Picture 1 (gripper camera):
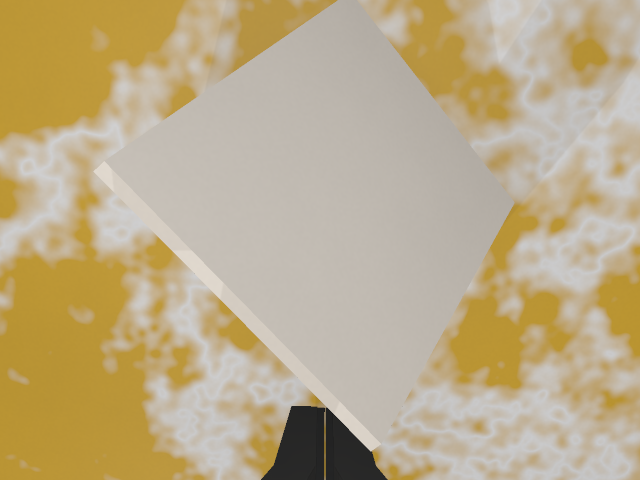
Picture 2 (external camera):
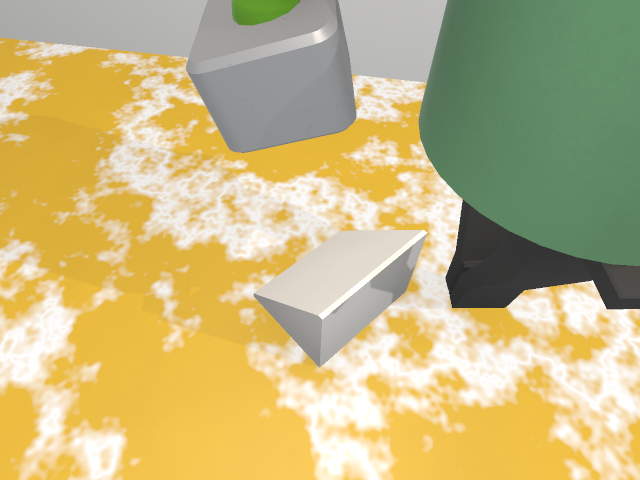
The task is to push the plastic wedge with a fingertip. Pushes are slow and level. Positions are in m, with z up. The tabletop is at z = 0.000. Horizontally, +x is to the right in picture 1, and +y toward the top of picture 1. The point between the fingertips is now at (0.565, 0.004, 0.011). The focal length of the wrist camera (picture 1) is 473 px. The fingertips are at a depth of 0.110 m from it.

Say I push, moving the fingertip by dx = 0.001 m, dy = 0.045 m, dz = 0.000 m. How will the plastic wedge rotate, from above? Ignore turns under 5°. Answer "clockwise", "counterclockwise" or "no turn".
counterclockwise

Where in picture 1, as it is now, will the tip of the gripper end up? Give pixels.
(328, 268)

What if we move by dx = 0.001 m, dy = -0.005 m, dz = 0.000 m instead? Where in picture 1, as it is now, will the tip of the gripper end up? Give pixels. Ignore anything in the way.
(327, 469)

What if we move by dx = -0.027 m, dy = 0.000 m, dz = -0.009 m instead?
(217, 424)

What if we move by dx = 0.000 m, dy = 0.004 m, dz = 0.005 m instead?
(324, 450)

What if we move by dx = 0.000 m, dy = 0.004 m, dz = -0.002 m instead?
(325, 429)

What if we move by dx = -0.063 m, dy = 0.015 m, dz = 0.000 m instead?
(44, 391)
